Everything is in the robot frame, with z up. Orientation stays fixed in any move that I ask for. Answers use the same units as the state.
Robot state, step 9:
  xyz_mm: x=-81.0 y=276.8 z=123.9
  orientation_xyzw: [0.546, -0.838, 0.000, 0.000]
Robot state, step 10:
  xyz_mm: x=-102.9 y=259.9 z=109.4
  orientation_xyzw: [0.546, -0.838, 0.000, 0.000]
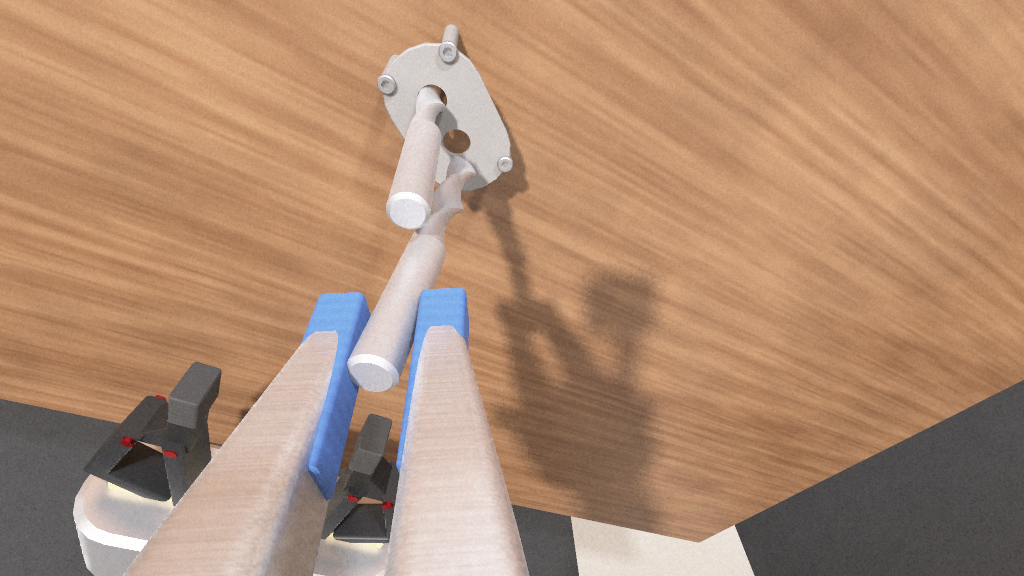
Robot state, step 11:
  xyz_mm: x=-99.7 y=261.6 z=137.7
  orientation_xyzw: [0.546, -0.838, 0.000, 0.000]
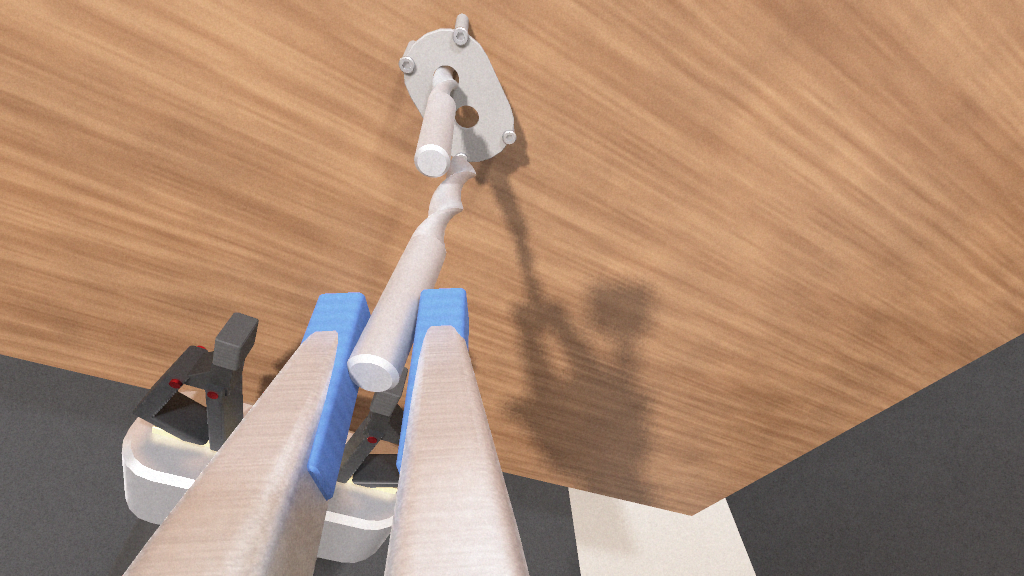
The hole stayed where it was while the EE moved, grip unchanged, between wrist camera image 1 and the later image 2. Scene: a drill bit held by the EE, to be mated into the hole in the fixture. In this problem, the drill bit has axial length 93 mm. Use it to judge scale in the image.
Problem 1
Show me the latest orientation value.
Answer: [0.546, -0.838, 0.000, 0.000]
